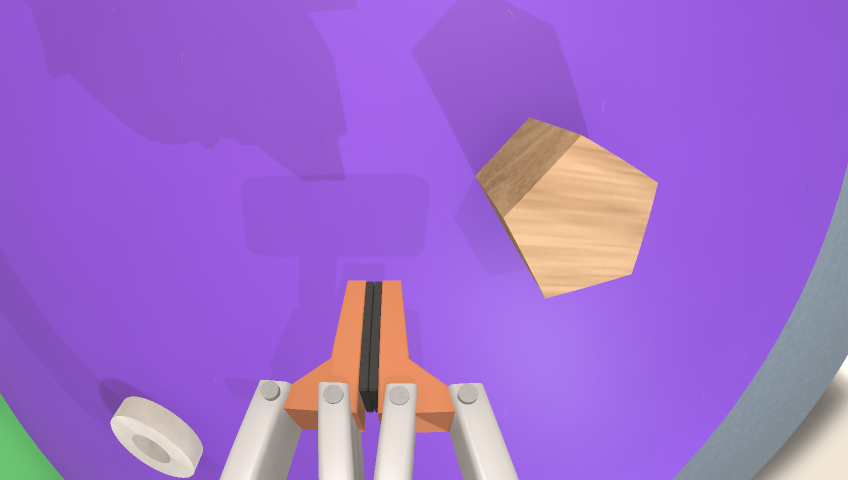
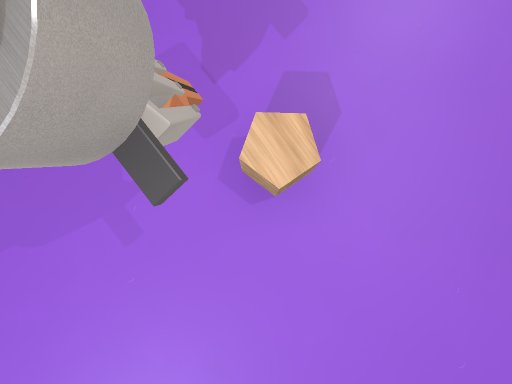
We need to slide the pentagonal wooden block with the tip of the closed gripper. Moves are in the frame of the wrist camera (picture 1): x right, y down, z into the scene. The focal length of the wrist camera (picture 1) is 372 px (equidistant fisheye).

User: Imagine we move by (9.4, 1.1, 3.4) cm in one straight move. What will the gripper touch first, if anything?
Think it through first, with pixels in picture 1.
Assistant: Path of the gripper's tip: (376, 297) to (612, 306)
Height above the table: 3.8 cm to 1.6 cm
Nothing is in the way.
Answer: Nothing
